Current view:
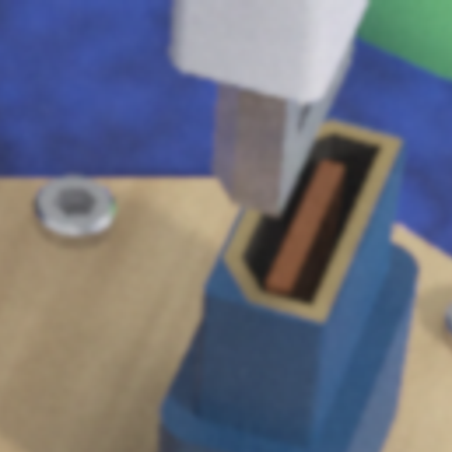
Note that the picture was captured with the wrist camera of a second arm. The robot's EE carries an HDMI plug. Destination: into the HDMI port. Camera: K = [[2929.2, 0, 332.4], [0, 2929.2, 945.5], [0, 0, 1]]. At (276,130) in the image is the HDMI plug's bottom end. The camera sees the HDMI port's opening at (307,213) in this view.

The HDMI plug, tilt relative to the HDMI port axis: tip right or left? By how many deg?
right, 1 deg
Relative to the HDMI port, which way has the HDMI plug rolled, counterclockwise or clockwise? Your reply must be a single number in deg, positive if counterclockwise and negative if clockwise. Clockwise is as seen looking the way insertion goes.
0
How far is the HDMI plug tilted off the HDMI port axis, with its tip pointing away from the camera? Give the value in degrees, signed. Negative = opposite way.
0
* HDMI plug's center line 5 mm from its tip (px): (282,58)
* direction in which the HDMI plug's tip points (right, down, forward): [-0.08, 0.56, 0.82]
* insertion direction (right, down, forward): [-0.09, 0.55, 0.83]
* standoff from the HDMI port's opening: 5.9 mm
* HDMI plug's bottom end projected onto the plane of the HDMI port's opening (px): (268,210)
